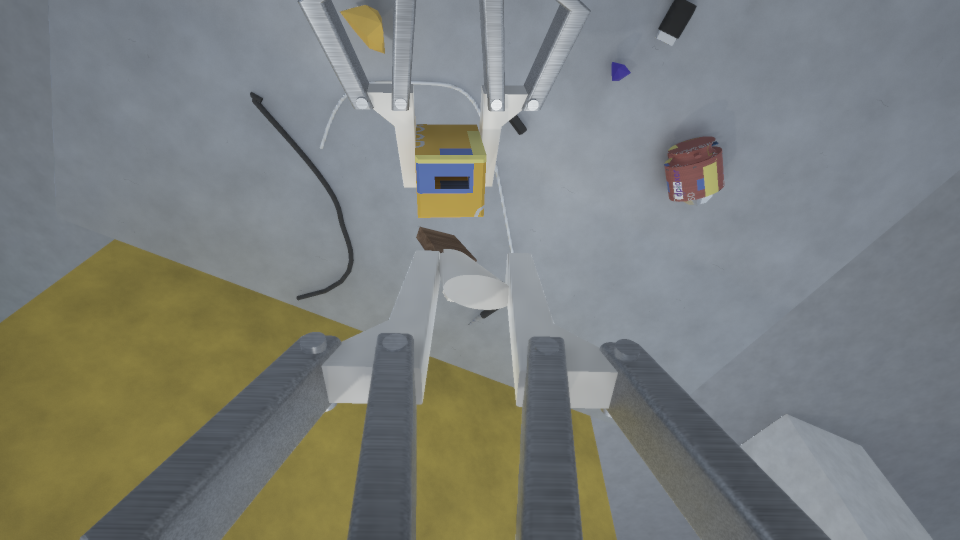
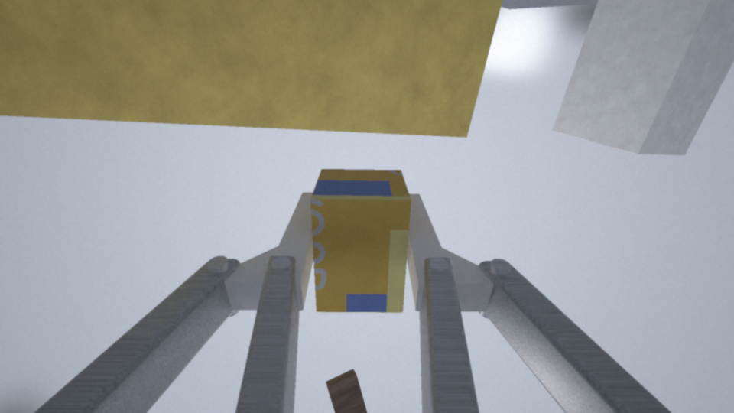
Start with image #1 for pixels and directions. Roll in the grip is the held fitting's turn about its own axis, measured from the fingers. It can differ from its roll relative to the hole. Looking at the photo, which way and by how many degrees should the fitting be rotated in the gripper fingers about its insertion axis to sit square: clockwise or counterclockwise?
counterclockwise, 19°
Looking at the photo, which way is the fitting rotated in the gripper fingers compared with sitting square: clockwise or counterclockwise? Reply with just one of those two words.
clockwise
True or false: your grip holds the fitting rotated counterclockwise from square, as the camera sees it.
False
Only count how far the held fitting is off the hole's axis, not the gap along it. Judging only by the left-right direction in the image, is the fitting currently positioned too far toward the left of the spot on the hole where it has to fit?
Yes
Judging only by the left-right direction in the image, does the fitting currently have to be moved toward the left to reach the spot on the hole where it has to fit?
No
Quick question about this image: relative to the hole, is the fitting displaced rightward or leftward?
It's displaced leftward.
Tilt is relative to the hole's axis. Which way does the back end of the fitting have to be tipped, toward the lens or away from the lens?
Away from the lens
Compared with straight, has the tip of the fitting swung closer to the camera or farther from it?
farther
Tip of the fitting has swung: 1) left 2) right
1
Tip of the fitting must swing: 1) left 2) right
2
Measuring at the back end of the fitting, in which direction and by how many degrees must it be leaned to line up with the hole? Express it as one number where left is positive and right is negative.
+15°
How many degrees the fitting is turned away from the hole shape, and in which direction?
22° clockwise
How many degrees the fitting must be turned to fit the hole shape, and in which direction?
22° counterclockwise
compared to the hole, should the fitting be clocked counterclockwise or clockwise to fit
counterclockwise
